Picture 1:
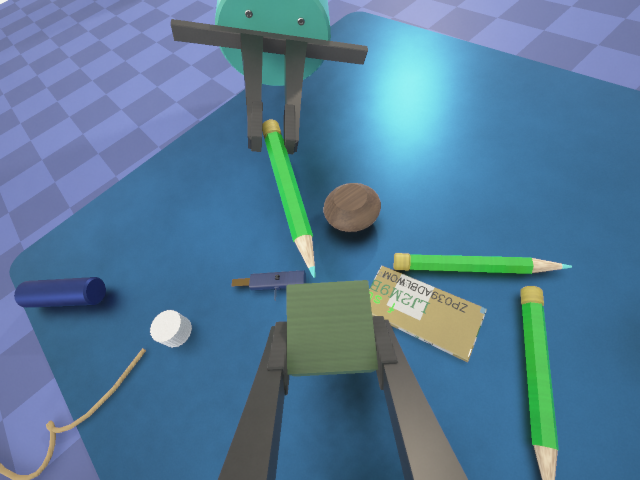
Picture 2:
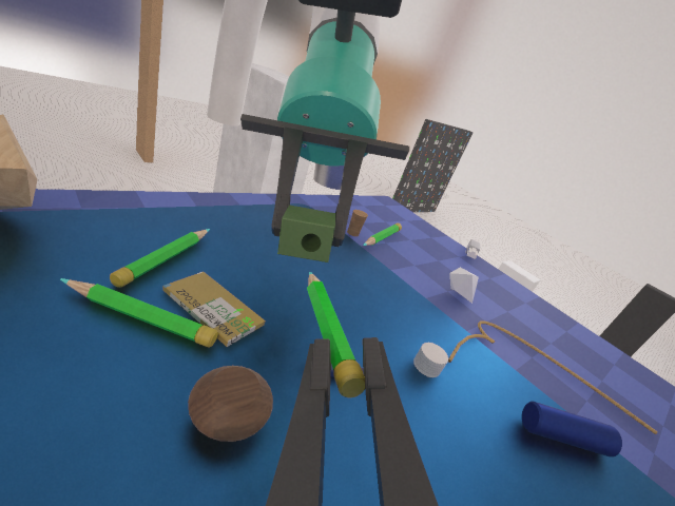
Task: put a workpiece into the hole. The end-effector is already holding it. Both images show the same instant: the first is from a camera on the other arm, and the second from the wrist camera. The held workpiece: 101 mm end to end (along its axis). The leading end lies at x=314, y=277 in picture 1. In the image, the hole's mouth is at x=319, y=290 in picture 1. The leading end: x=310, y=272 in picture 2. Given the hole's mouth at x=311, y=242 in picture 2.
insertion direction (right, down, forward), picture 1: [0.05, 0.91, -0.41]
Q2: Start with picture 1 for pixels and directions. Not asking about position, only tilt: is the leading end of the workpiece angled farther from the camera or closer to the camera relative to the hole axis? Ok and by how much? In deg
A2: 1° farther
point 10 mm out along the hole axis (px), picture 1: x=318, y=269
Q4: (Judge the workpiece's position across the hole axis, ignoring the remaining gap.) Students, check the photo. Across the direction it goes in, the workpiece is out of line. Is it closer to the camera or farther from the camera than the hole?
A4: Farther
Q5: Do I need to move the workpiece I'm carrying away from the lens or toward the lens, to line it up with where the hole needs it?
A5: I need to move it toward the lens.
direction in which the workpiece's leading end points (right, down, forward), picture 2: [-0.23, -0.36, 0.90]
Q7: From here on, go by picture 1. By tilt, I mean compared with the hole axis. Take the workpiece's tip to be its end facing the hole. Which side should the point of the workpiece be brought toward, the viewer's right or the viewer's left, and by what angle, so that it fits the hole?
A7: The viewer's left, 13°
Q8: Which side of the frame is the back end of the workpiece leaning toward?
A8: Left
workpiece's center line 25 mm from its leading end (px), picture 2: x=317, y=291
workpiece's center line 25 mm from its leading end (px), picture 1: x=301, y=233
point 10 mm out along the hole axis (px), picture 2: x=309, y=248
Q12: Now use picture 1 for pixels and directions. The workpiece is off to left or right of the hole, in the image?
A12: Left
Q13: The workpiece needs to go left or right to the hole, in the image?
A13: Right
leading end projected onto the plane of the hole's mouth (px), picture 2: x=311, y=265
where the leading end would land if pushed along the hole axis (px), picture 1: x=315, y=299
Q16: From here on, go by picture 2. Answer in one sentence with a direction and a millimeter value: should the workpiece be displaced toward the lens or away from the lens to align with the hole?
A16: It should be displaced 15.4 mm toward the lens.
